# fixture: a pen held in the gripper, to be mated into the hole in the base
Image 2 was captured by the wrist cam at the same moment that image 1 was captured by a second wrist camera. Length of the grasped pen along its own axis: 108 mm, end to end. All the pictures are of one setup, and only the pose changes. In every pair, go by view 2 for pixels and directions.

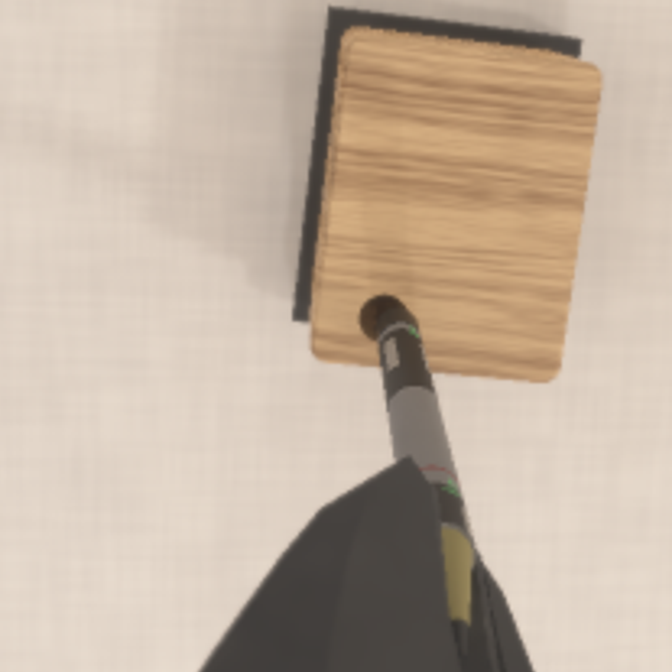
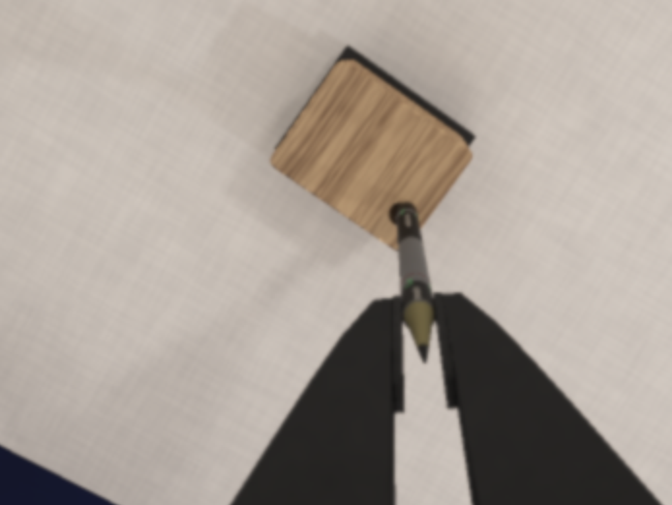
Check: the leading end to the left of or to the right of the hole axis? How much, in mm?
Right, 2 mm
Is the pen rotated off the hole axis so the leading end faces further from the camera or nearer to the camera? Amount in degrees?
Nearer, 0.8°
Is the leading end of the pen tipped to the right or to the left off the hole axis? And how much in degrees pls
Left, 1.3°
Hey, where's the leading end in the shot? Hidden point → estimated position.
(406, 211)
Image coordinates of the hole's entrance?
(400, 214)

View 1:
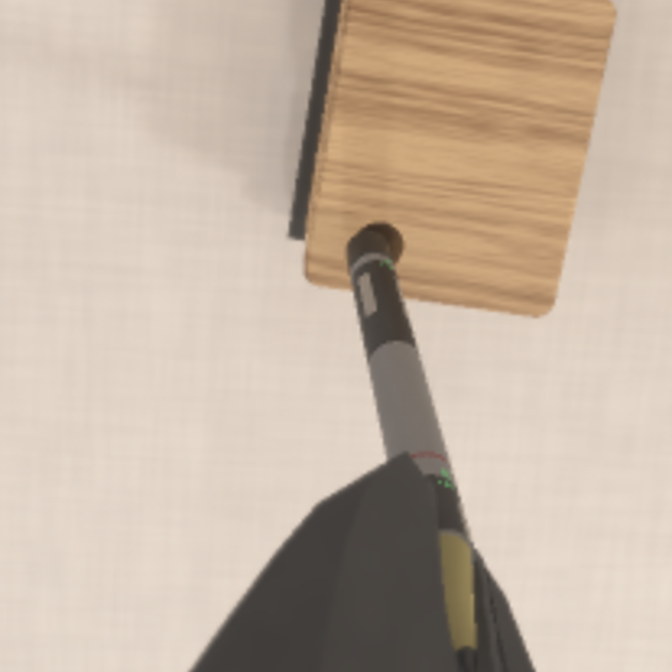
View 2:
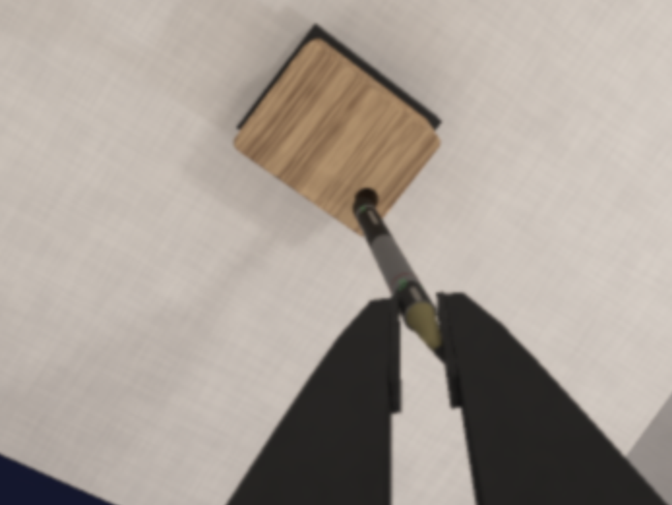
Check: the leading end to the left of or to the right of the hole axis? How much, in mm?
Left, 2 mm
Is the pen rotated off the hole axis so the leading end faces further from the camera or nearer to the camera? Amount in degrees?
Further, 0.4°
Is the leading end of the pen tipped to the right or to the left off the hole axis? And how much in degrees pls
Left, 8.6°
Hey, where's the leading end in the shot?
(362, 206)
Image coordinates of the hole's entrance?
(366, 199)
